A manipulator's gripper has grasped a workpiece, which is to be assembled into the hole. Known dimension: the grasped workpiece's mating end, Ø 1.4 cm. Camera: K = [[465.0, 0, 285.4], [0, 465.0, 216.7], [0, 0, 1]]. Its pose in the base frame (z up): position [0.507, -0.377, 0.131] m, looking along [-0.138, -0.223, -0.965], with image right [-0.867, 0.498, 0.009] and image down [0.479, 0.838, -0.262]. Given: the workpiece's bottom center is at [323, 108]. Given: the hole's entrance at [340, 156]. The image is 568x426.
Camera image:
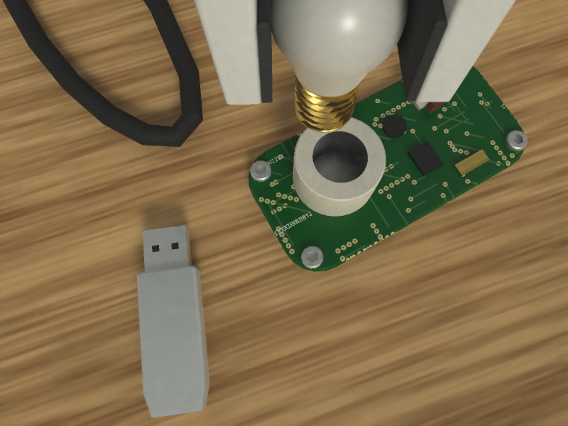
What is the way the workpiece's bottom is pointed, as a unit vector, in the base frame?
[0.05, 0.10, -0.99]
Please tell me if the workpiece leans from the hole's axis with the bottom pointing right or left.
Right
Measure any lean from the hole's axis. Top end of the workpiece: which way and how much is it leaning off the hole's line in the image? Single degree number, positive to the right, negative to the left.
-2°
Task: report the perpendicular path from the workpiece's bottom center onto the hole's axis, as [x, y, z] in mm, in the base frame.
[-2.0, 7.7, 0.0]
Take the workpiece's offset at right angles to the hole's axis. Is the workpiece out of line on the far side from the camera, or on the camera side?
On the far side from the camera, 4 mm.
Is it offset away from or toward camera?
Away
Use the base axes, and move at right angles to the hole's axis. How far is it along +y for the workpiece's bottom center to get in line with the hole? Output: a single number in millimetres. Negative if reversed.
8
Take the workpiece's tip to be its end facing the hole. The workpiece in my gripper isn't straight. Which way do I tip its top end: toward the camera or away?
Toward the camera.
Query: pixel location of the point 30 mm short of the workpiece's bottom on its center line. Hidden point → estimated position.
[337, 6]
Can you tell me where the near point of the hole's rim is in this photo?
[334, 182]
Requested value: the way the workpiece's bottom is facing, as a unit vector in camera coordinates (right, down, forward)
[0.00, 0.37, 0.93]
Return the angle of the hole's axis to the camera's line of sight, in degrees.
24 degrees
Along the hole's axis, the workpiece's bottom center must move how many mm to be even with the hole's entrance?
15 mm
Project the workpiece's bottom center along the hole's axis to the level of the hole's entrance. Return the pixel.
[318, 136]
